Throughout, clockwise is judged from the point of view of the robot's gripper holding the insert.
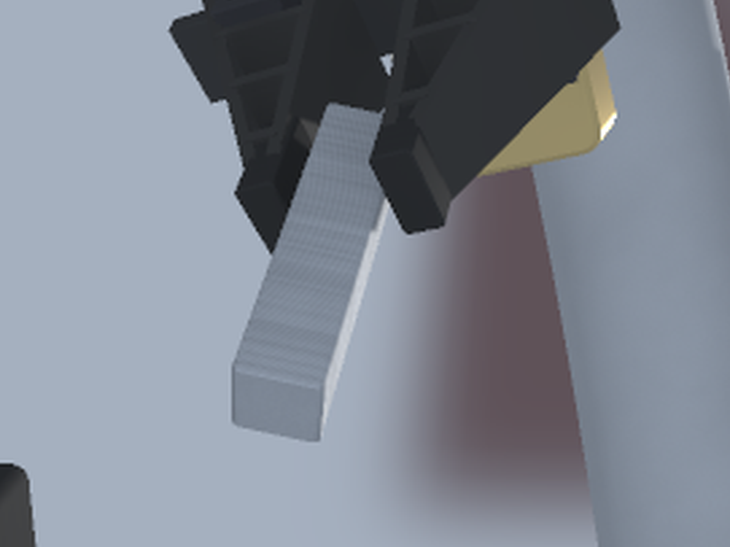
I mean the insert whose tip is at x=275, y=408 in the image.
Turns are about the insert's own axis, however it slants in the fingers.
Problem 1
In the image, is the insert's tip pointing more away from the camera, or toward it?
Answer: Toward
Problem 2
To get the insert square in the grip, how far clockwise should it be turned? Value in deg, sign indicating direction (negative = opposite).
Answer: 29.5
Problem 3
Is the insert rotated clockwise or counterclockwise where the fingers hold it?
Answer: Counterclockwise
